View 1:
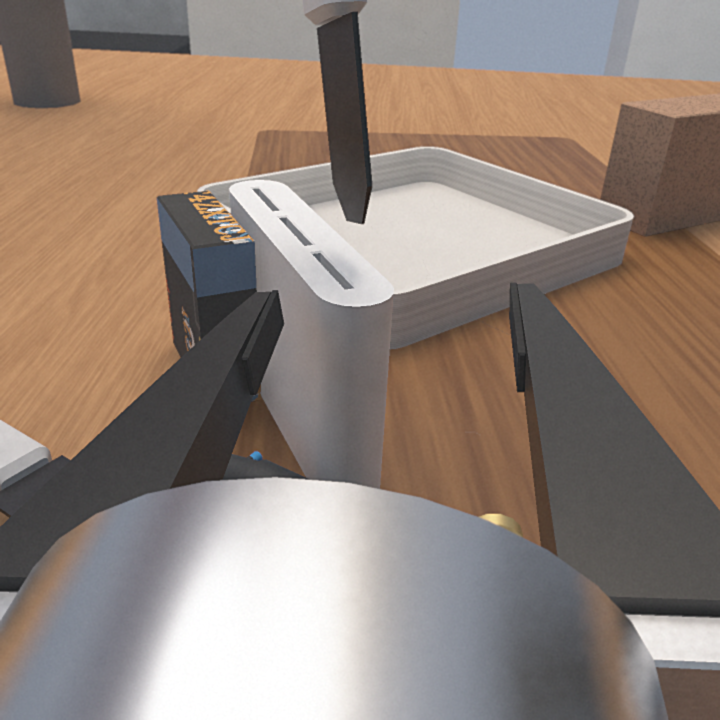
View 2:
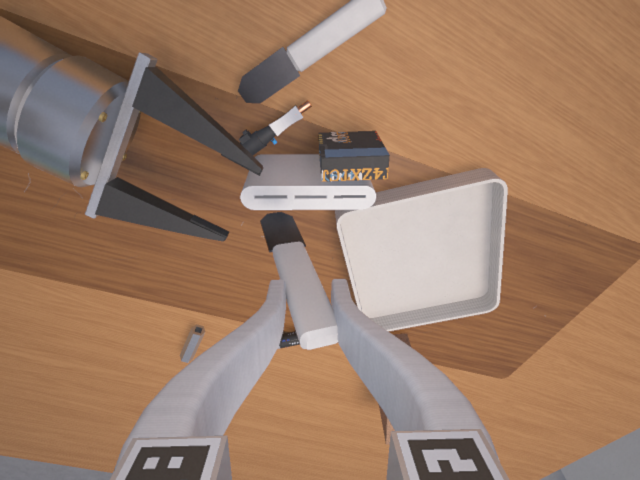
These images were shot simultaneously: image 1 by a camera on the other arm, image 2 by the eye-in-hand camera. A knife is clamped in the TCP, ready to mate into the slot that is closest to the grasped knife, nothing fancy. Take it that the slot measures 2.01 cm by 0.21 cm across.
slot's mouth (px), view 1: [332, 268]
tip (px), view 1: [355, 222]
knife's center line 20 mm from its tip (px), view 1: [345, 125]
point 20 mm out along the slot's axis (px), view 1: [334, 177]
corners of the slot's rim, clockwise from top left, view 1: [311, 252], [320, 251], [355, 287], [345, 288]
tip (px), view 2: [274, 213]
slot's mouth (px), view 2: [270, 197]
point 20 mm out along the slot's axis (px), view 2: [267, 213]
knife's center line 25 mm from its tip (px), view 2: [282, 234]
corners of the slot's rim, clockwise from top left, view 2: [254, 195], [287, 195], [287, 198], [254, 198]
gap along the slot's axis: 9.0 mm
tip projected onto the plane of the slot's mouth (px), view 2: [275, 205]
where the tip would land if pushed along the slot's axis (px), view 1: [353, 261]

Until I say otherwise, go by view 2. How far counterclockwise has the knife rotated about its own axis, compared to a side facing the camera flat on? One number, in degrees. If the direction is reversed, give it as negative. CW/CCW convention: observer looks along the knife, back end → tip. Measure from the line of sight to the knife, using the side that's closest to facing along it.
-15

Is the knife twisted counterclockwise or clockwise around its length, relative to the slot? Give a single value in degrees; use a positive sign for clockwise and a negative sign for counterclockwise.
0

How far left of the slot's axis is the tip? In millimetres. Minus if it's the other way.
-3.6

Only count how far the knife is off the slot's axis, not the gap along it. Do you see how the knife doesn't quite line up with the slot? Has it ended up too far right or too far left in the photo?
It's ended up too far right.

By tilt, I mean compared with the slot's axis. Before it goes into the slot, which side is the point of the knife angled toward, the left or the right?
It's angled toward the left.

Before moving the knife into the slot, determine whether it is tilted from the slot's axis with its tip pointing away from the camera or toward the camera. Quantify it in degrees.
5° away

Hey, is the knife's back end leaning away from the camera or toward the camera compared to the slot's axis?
toward

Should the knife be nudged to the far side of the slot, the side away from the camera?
No

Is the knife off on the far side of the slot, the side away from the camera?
Yes

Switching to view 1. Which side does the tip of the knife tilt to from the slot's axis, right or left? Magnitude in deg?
7° right

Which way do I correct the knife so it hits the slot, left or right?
left

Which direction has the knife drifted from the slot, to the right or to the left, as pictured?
It has drifted to the right.
